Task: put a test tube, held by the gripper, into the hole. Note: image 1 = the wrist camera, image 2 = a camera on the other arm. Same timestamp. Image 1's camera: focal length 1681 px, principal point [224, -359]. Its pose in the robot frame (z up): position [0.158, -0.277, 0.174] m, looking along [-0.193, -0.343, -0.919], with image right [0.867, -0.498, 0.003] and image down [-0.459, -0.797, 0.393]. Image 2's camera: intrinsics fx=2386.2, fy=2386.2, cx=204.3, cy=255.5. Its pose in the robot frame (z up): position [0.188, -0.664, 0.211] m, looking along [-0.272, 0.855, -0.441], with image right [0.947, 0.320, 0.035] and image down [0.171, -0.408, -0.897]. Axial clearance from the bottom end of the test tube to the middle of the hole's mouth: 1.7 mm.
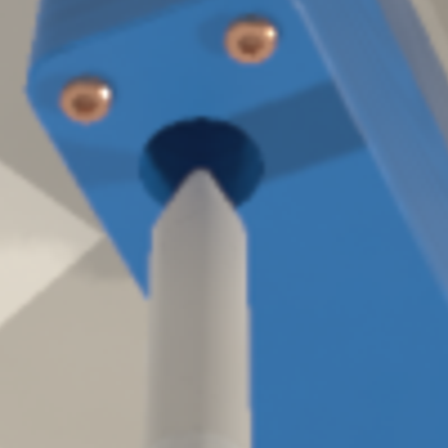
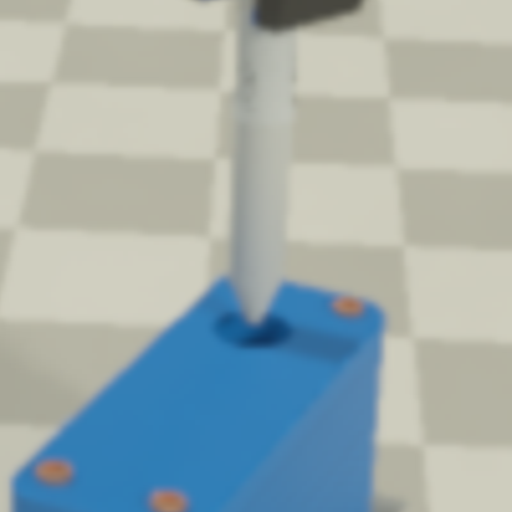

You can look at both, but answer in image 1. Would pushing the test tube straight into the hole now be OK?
Yes. It's lined up and straight, so guide it straight in.
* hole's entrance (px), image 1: [201, 167]
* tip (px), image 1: [199, 179]
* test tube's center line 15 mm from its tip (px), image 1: [198, 301]
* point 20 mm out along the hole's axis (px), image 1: [198, 332]
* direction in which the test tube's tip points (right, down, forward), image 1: [0.00, -0.39, 0.92]
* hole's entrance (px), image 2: [252, 329]
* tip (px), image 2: [253, 318]
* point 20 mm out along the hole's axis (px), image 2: [259, 204]
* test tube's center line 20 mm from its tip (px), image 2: [259, 193]
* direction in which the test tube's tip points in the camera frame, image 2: [-0.03, 0.90, 0.44]
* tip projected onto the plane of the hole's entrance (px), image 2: [252, 329]
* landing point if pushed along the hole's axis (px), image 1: [200, 167]
